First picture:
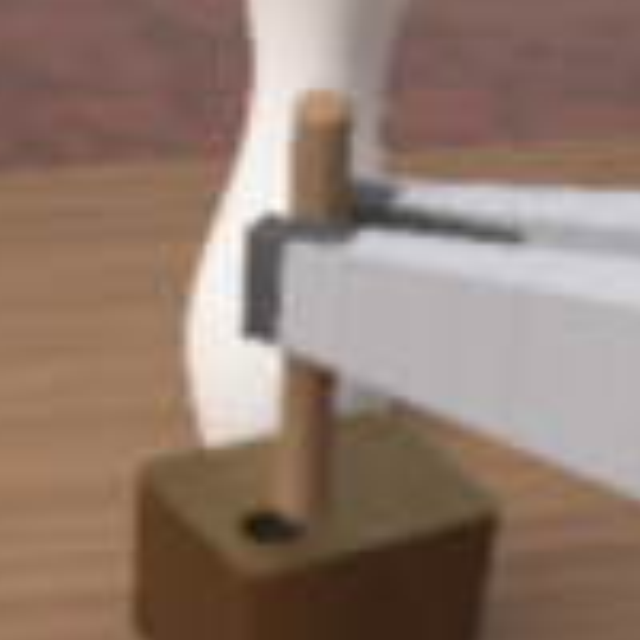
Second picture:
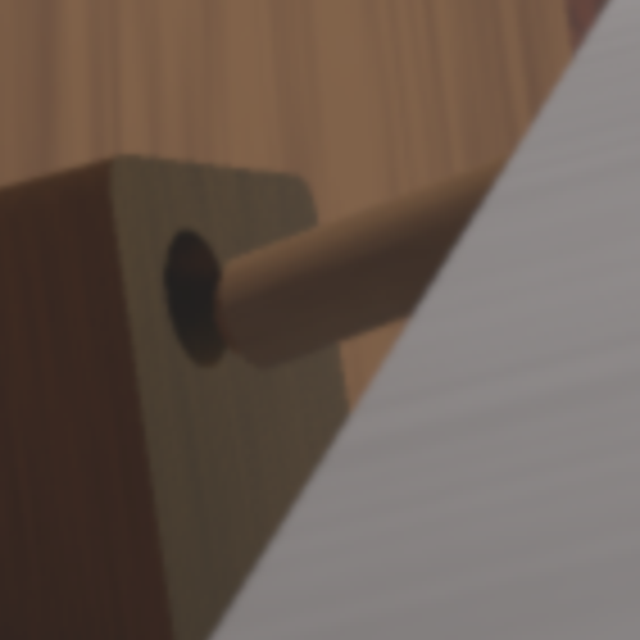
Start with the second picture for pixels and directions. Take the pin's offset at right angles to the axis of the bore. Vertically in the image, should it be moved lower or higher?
Higher

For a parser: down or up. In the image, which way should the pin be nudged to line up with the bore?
up

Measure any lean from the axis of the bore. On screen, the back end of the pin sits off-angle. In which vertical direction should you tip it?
Down

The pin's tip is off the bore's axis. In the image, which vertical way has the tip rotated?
Down

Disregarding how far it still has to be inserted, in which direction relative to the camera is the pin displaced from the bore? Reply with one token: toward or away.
toward

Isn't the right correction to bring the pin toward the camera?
No

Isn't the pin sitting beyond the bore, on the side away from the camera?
No
